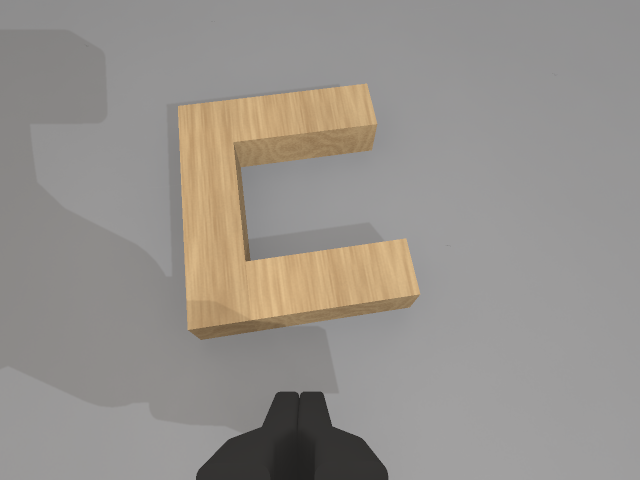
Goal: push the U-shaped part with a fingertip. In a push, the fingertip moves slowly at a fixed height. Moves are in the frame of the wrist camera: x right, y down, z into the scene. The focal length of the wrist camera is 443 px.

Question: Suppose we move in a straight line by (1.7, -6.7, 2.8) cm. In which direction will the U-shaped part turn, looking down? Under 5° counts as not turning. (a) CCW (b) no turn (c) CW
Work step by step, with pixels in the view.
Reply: The push goes from (299, 428) to (347, 220).
In the view, it goes mostly up.
The center of mass is at (271, 205). Projected to the push's height, it's at (270, 200).
The push's line passes right of the center of mass.
Pushing up, right of the center of mass, turns it counterclockwise.
Answer: a
